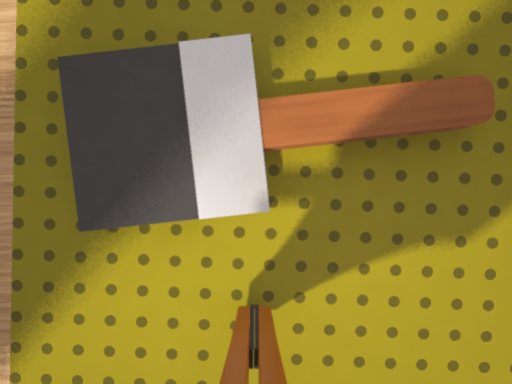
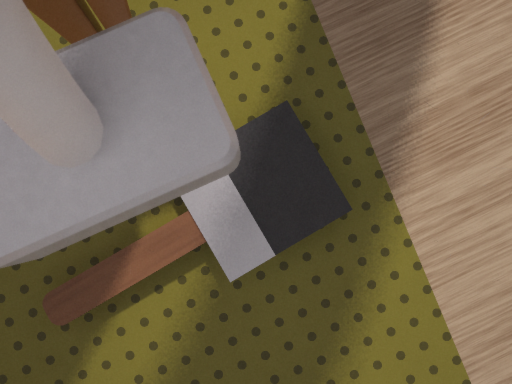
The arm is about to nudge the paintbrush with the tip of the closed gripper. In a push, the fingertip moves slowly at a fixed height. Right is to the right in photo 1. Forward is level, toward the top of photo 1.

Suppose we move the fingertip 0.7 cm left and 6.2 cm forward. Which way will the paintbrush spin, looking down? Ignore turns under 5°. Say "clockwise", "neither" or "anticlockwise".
neither
